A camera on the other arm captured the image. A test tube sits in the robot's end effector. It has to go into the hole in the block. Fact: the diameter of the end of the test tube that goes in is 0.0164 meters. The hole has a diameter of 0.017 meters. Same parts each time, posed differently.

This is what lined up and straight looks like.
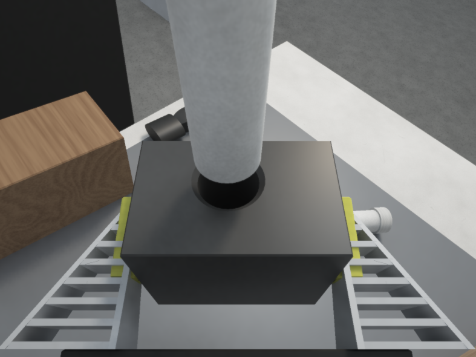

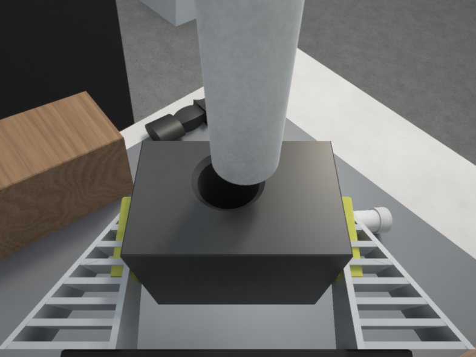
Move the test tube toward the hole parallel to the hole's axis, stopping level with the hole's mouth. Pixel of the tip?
(244, 181)
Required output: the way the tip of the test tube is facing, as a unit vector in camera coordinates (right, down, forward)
[0.01, 0.52, 0.85]
